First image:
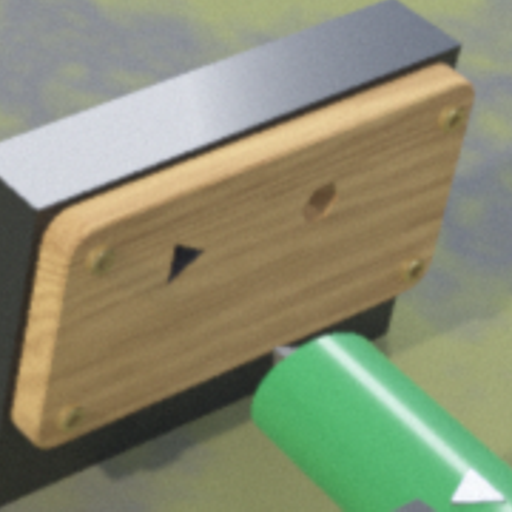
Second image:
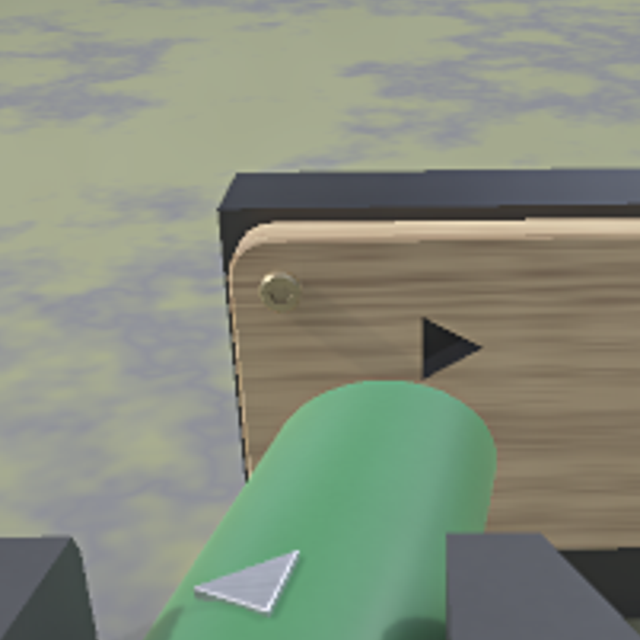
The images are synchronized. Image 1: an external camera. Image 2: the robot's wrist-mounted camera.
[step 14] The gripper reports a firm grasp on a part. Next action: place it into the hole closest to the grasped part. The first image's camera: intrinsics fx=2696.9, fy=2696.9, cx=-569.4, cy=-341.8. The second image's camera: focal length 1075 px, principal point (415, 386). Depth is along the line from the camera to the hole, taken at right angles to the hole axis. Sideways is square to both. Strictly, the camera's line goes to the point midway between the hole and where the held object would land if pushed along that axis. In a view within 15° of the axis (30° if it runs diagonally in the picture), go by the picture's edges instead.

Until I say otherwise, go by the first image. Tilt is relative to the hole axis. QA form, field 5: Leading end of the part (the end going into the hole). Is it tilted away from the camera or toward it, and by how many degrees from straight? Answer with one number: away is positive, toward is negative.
10°

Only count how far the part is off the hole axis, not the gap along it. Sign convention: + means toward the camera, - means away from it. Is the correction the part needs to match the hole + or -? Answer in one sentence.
The correction is -.

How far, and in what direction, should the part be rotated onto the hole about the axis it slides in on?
11 degrees clockwise
